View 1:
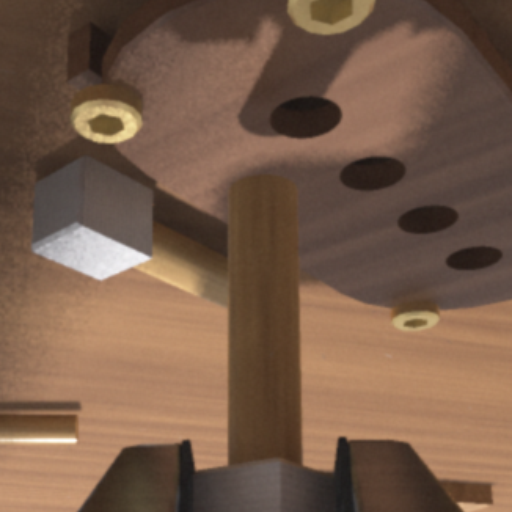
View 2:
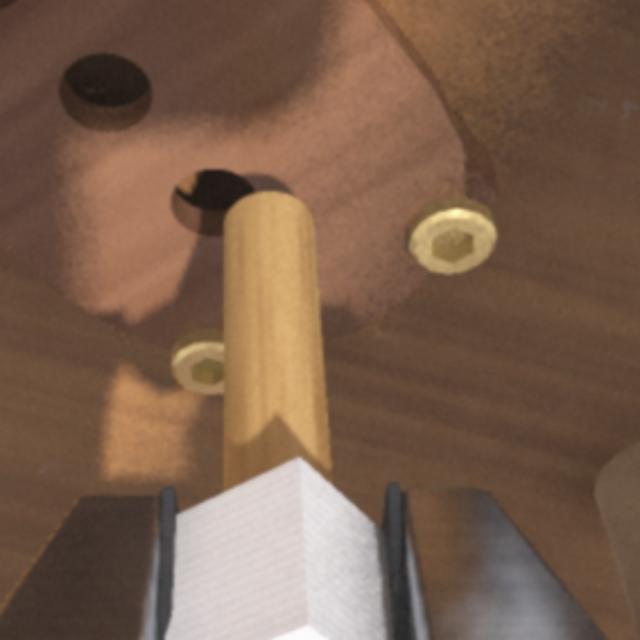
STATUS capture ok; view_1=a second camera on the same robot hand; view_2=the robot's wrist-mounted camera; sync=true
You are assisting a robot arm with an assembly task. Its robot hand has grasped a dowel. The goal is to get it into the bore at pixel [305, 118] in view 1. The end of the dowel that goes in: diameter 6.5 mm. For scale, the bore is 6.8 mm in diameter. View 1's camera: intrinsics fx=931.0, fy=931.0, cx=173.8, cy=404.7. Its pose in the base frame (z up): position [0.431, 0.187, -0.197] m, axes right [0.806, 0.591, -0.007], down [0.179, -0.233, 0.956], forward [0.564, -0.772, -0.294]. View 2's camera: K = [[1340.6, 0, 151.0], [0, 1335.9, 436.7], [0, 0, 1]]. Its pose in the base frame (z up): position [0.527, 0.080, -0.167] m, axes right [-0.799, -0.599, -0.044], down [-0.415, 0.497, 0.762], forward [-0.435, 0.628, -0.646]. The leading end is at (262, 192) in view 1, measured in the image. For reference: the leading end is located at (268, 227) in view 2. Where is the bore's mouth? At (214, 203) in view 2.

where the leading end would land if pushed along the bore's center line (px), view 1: (261, 136)

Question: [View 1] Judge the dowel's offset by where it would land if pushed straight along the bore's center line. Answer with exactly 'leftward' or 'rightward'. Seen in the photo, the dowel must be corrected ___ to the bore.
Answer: rightward

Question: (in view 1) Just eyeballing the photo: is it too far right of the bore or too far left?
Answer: It's too far left.
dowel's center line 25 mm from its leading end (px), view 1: (265, 447)
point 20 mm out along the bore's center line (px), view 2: (210, 394)

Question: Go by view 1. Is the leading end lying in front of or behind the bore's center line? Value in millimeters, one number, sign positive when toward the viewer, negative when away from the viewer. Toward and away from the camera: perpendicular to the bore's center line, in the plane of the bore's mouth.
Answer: -2.5
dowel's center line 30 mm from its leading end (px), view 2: (280, 560)
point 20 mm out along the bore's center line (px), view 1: (313, 315)
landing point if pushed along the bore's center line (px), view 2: (267, 174)
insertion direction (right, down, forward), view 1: [0.01, -0.96, 0.29]

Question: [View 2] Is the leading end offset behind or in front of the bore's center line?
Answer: in front

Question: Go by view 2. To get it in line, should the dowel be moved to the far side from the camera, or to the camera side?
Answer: To the far side from the camera, 2.8 mm.
